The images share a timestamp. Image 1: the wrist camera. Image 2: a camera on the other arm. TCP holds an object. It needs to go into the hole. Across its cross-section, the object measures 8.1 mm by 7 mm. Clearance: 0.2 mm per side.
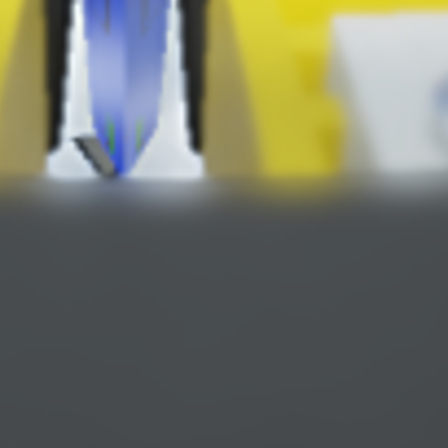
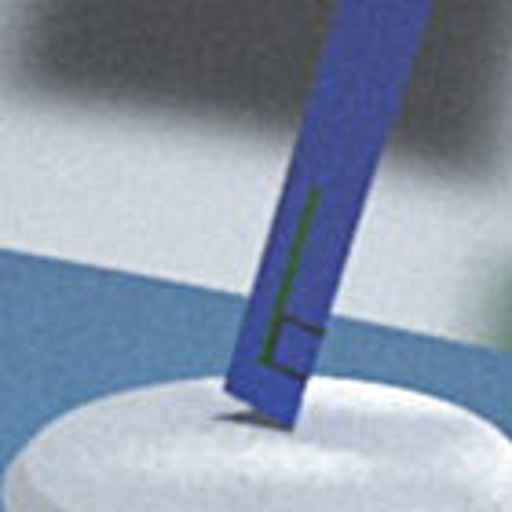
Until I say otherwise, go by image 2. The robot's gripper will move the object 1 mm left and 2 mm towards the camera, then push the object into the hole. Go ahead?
No. That move goes the wrong way. Swing the object's back end 16° left, pivoting on its tip. Turn it 7° counterclockwise, as seen from its back end. Move the object 1 mm left and 2 mm away from the camera. Then guide it straight in.
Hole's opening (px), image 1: [107, 153]
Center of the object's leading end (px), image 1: [124, 145]
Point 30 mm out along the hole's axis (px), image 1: [109, 160]
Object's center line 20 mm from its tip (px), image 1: [125, 97]
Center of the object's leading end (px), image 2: [272, 407]
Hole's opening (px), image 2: [263, 416]
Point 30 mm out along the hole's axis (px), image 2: [266, 72]
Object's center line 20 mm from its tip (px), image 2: [341, 184]
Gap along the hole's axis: 2 mm
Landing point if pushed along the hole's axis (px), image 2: [272, 424]
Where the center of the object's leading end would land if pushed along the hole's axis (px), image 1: [124, 145]

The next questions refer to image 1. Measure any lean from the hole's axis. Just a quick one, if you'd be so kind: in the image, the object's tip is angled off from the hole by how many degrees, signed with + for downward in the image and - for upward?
+16°

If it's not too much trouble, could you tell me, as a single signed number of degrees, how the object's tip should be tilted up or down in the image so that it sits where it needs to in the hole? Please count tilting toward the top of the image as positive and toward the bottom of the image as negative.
+16°
